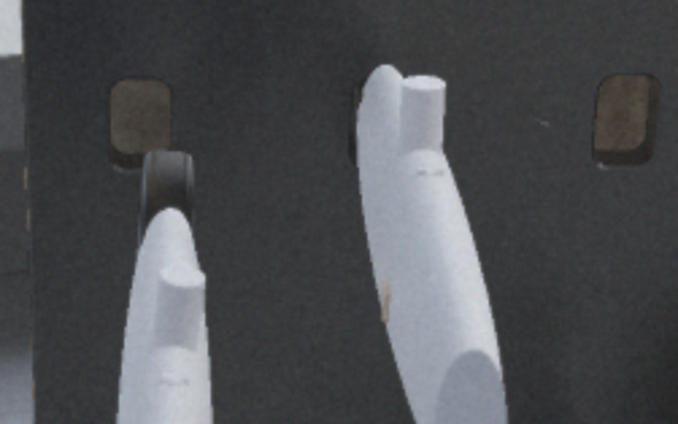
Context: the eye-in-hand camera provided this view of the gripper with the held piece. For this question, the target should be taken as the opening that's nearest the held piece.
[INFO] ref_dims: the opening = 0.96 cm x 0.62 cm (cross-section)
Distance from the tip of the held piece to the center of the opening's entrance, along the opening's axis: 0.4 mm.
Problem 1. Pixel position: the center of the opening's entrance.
(140, 126)
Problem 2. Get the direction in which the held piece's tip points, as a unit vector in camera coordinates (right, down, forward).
[0.02, -0.46, 0.89]
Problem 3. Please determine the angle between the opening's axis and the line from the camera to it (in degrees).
19 degrees
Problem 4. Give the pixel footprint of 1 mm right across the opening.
9.9
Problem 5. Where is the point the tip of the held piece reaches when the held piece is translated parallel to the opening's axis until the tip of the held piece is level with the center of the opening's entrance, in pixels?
(165, 185)
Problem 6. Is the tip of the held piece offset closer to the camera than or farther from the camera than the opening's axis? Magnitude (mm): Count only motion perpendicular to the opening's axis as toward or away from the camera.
Farther, 6.4 mm
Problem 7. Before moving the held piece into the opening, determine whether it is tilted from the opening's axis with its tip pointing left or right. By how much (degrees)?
0 degrees
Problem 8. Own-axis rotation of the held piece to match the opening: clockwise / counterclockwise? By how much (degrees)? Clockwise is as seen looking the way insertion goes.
Counterclockwise, 6 degrees
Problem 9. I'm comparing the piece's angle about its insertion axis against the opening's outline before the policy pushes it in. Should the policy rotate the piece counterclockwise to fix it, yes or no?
Yes.
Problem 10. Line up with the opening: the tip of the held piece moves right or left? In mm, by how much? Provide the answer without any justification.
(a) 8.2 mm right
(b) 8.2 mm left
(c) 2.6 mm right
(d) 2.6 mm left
d
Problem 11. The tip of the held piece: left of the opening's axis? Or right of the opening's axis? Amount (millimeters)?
Right, 2.6 mm
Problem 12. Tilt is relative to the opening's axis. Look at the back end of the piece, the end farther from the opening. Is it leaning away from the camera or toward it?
Away
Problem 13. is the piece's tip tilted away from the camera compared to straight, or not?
no
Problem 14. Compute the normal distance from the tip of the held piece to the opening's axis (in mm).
6.9 mm
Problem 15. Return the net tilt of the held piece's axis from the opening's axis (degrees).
3 degrees
